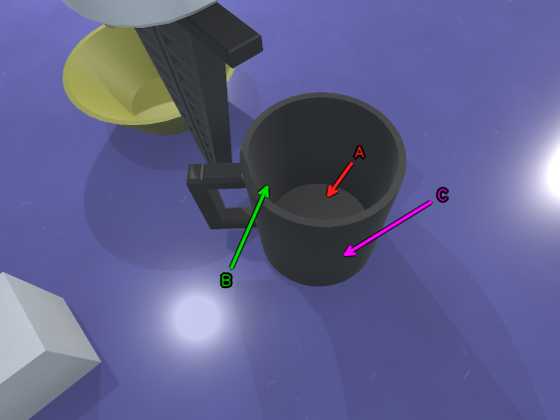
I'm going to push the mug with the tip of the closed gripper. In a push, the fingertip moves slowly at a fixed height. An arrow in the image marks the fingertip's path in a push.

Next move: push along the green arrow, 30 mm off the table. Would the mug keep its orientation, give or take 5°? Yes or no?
No
